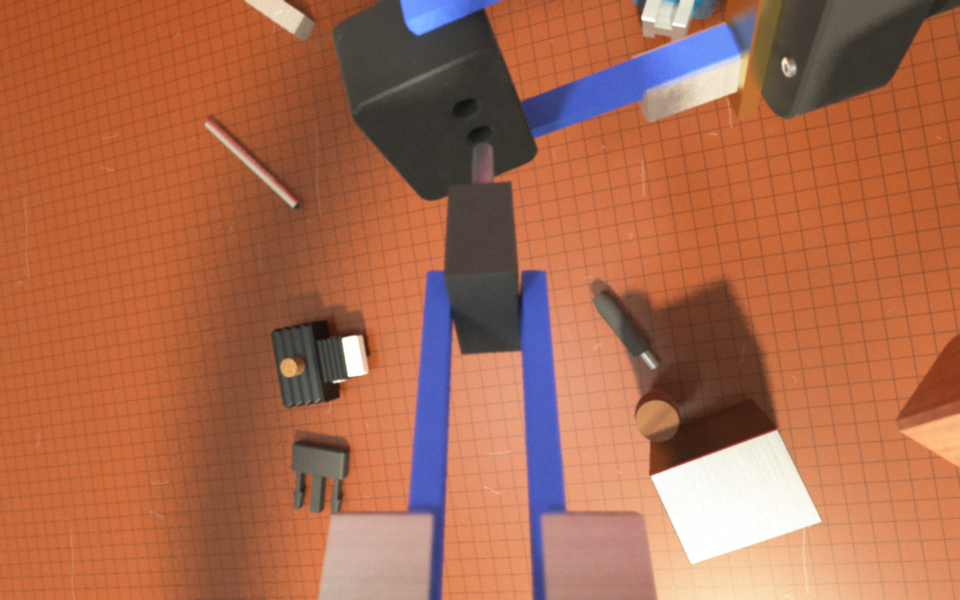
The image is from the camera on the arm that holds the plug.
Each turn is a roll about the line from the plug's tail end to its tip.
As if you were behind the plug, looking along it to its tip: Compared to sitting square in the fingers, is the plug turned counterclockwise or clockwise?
Counterclockwise

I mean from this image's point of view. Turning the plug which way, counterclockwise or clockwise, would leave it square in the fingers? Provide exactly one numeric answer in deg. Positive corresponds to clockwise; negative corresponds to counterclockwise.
5.3

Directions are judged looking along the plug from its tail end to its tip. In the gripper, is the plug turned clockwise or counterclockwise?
Counterclockwise

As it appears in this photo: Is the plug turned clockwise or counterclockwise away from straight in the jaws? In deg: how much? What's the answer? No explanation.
Counterclockwise, 5.3°
